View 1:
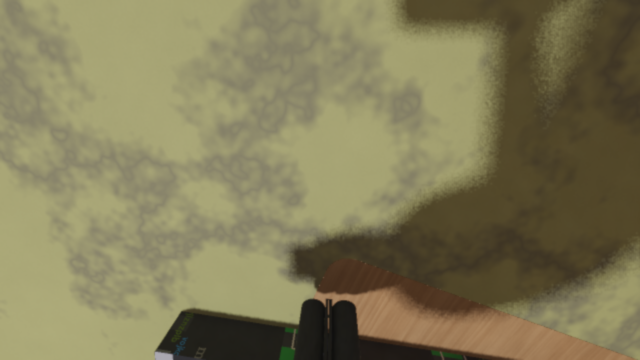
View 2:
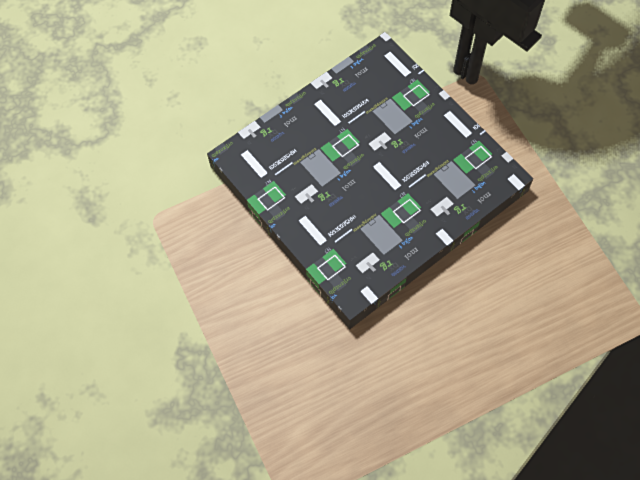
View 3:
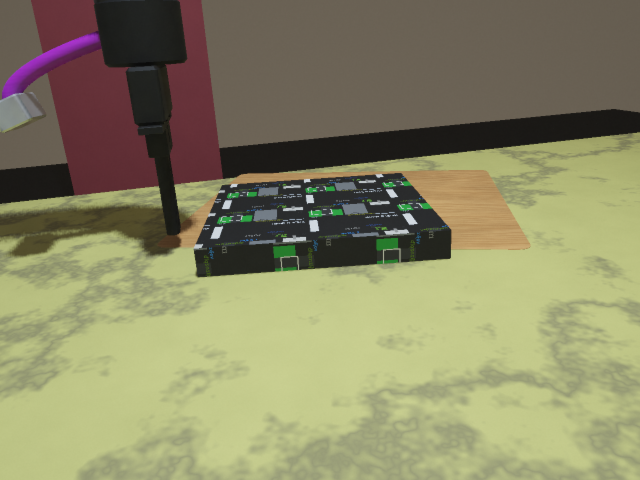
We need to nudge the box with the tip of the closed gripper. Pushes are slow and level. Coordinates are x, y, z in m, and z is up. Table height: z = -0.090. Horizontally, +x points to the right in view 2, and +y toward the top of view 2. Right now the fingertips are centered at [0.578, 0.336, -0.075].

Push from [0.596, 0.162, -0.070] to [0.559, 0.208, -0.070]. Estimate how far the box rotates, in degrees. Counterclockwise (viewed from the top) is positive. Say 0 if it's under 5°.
9
